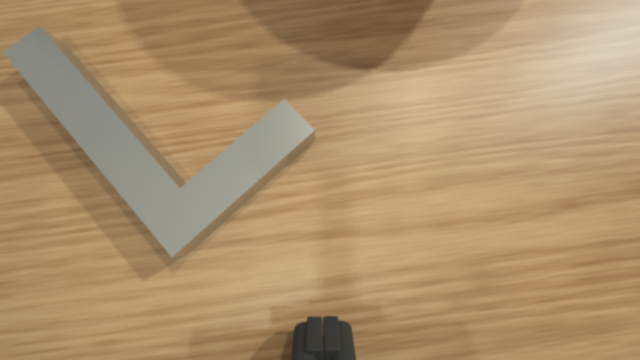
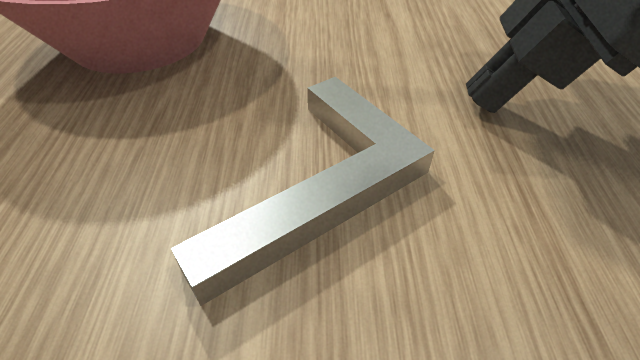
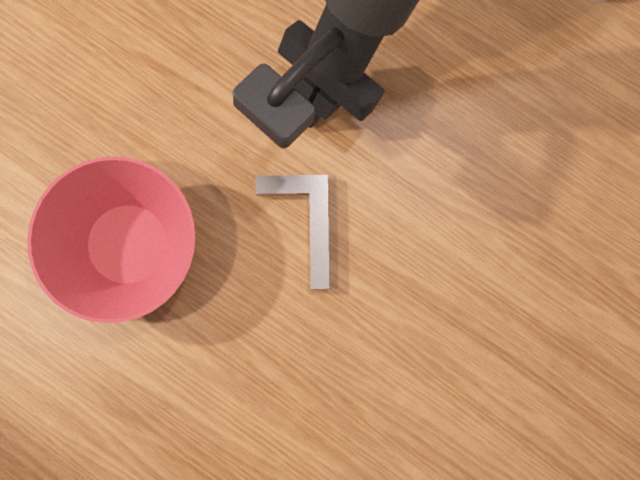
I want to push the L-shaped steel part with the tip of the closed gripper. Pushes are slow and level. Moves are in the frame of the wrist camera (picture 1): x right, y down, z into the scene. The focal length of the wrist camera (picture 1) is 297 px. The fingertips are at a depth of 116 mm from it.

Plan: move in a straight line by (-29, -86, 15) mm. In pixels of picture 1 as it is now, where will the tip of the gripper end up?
(256, 122)

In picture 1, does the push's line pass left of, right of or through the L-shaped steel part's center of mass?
Right of it

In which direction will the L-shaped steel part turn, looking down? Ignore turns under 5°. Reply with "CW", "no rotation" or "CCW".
CCW
